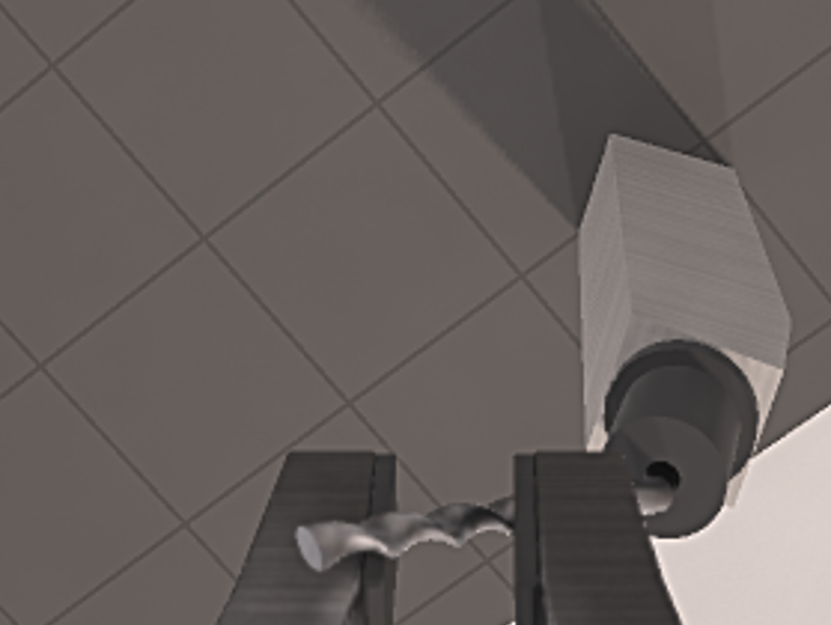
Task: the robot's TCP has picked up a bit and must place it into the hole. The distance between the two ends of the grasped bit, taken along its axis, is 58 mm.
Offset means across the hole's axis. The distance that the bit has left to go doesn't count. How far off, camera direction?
1.4 mm too far from the camera.

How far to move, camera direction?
1.4 mm toward the camera.

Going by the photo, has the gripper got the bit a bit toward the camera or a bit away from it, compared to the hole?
A bit away from the camera, 1.4 mm.

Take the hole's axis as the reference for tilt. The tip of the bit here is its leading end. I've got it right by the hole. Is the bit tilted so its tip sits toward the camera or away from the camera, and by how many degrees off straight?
Tip away from the camera, 13°

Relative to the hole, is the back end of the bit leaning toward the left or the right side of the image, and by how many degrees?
Toward the left side, 24 degrees

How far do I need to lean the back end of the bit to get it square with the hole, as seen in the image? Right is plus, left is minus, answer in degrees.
24°
